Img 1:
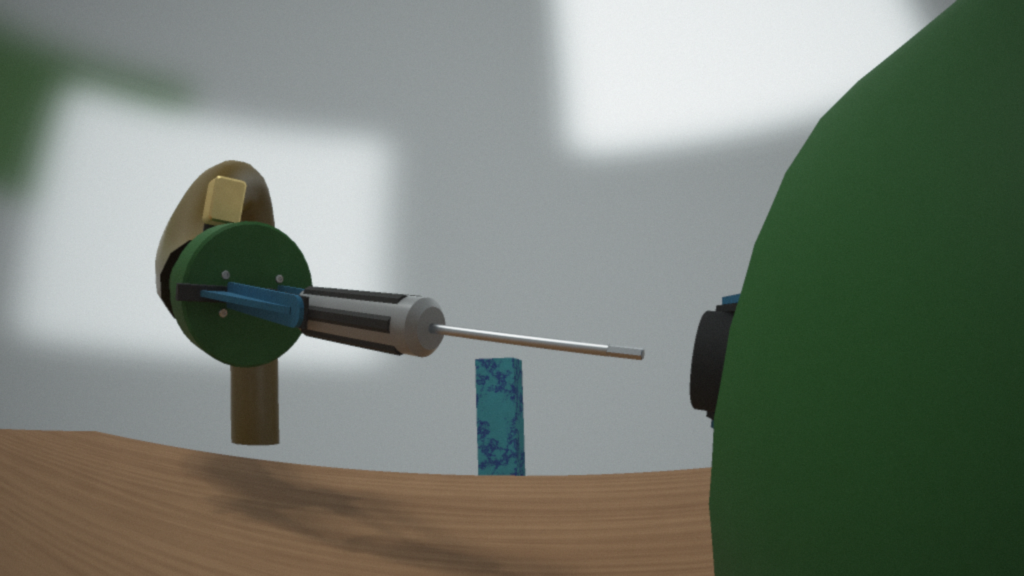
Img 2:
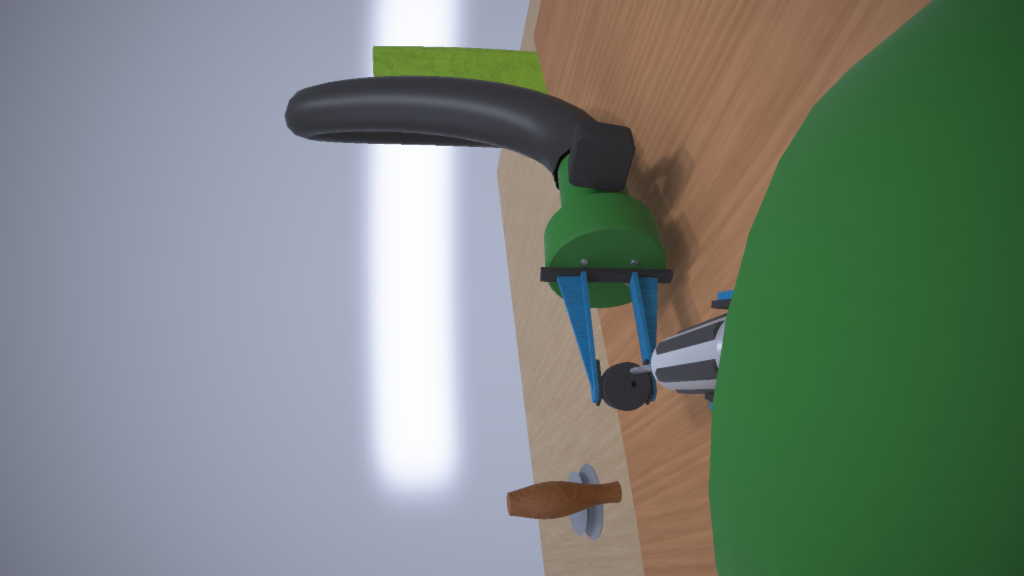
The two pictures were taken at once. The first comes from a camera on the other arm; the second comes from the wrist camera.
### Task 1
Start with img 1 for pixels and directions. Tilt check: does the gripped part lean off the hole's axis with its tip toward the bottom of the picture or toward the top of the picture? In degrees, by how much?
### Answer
1° up
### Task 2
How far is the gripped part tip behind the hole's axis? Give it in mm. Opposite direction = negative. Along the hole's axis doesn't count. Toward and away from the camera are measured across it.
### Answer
-7
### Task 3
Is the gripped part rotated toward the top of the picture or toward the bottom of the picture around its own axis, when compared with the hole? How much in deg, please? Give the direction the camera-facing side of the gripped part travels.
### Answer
Can't tell exactly from this view: somewhere between 43° up and 6° up. A closer look or another angle would help.
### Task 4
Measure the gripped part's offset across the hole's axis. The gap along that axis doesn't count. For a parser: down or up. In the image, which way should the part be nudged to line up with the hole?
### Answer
down
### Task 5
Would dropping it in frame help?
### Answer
Yes
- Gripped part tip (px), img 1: (643, 354)
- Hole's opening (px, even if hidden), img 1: (698, 373)
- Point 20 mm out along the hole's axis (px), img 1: (630, 364)
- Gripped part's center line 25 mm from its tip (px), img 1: (560, 344)
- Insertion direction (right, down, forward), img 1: [0.84, 0.07, -0.53]
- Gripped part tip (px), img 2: (632, 370)
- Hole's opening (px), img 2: (634, 384)
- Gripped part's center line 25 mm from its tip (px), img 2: (644, 368)
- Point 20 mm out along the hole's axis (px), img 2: (642, 383)
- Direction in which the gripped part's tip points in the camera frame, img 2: [0.01, 0.20, 0.98]
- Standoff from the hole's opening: 15 mm
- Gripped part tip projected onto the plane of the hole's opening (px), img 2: (627, 371)
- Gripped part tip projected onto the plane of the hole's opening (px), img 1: (695, 360)
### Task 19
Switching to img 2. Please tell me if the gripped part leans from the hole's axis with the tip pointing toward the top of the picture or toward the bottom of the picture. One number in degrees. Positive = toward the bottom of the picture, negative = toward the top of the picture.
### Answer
0
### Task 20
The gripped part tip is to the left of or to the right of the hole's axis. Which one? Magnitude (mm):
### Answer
4 mm left
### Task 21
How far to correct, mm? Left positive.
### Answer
-4 mm
